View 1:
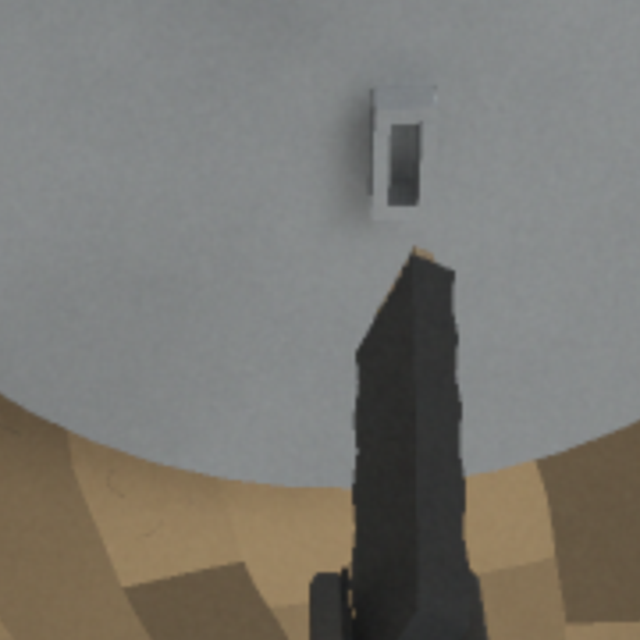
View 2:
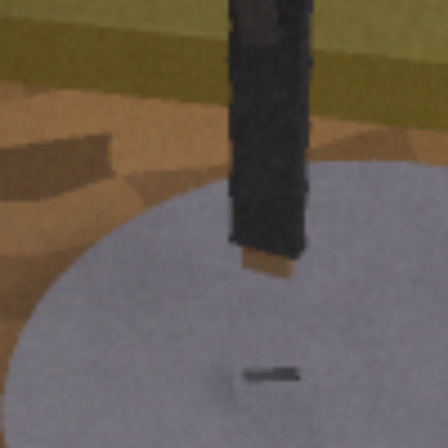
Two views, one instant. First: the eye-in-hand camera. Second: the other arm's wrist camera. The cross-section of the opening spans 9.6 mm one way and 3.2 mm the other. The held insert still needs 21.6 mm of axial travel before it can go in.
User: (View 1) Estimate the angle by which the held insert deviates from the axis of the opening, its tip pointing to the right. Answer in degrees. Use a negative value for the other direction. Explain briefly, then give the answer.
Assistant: Tip at (403, 283)
30 mm back along its center line: (406, 477)
If it were straight, that would be at (433, 495)
The difference has a component of 23.7 px to the left
At about 12.43 px/mm, that's 23.7 / 12.43 = 1.9 mm
Its rear end leans asin(1.9 / 30) = 4° that way, so its tip points to the right
So: 4
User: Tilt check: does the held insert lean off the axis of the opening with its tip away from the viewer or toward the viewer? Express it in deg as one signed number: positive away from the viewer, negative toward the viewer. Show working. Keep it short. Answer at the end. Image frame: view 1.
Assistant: If it were straight, the held insert would be seen about 35° from end-on
It's seen about 31° from end-on
Its rear end leans 35 - 31 = 4° toward the viewer, so its tip points away from the viewer
So: 4
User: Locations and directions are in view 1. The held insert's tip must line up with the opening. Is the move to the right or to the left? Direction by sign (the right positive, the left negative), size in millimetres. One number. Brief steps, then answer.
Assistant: Tip at (403, 283), opening at (404, 165)
Gap along the axis ≈ 21.6 mm
Pushed straight in, it lands at (387, 161)
Its miss has a component of 16.8 px to the left
Scale that way ≈ 9.94 px/mm
Offset = 16.8 / 9.94 = 1.7 mm
So: 1.7
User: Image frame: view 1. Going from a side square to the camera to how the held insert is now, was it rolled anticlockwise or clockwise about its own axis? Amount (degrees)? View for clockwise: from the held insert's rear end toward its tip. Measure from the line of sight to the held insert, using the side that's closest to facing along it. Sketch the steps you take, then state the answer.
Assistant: Across its tip, its midline runs from (394, 279) to (413, 287)
Square to the camera, that would run from (393, 283) to (414, 283)
So it's rolled about 27° clockwise
So: clockwise, 27 degrees
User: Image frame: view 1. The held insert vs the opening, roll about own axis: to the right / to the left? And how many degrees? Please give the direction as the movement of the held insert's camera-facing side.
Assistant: right, 25 degrees
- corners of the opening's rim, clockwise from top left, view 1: (390, 124), (422, 123), (418, 206), (387, 207)
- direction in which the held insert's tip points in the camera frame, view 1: [0.06, -0.62, 0.78]
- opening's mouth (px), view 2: (270, 375)
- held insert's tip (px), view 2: (267, 270)
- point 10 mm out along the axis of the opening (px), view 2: (267, 331)
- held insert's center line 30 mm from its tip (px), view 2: (269, 104)
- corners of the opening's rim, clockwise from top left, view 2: (242, 370), (298, 367), (299, 379), (243, 383)
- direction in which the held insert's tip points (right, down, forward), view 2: [-0.04, 0.70, 0.71]
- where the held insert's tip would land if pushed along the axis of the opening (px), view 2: (273, 367)
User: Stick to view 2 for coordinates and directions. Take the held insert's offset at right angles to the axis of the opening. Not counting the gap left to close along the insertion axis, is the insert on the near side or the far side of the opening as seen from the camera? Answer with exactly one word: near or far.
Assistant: far
